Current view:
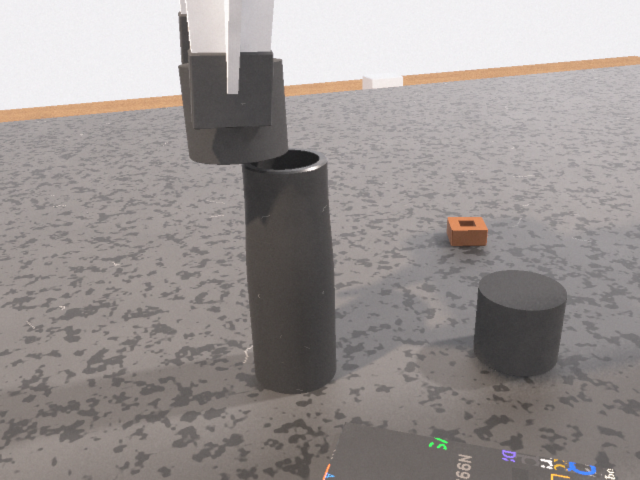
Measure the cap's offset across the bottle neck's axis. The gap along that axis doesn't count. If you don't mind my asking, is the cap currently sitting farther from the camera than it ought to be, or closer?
closer
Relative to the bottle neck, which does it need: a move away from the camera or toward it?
away
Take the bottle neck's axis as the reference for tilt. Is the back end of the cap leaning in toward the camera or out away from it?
away
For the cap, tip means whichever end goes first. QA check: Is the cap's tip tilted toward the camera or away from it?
The tip is tilted 3° toward the camera.
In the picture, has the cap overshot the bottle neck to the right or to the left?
It has overshot to the left.
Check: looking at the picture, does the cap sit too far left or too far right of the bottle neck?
Too far left
